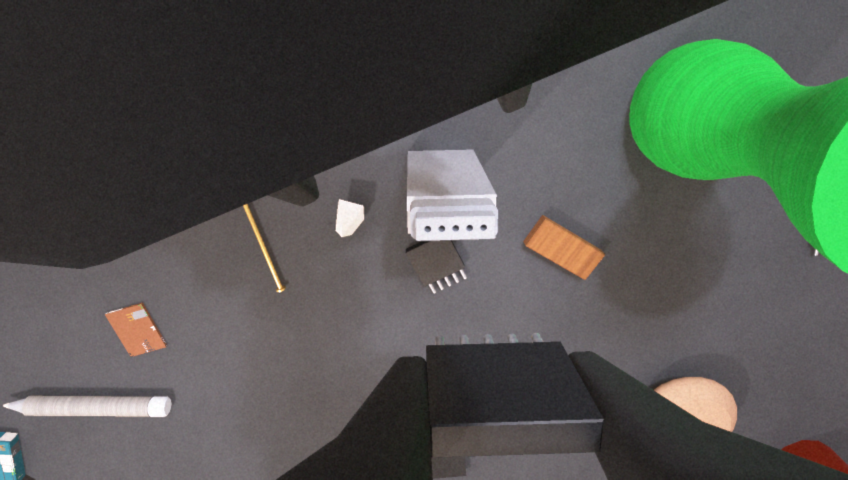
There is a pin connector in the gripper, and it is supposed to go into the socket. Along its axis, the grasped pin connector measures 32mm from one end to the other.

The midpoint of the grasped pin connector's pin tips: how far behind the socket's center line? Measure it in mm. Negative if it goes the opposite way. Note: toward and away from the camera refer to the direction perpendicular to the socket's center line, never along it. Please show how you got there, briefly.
Leading end at [487, 338], socket at [455, 228]
Gap along the axis ≈ 82.9 mm
Pushed straight in, it lands at [455, 228]
Its miss has a component of 0.5 px toward the viewer
Scale that way ≈ 2.63 px/mm
Offset = 0.5 / 2.63 = 0.2 mm
=> -0.2

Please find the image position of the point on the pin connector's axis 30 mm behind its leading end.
[514, 431]

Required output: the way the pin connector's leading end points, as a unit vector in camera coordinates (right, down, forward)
[-0.02, -0.30, 0.95]

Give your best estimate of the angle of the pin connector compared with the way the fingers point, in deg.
1 degree

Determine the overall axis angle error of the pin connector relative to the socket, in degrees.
0 degrees
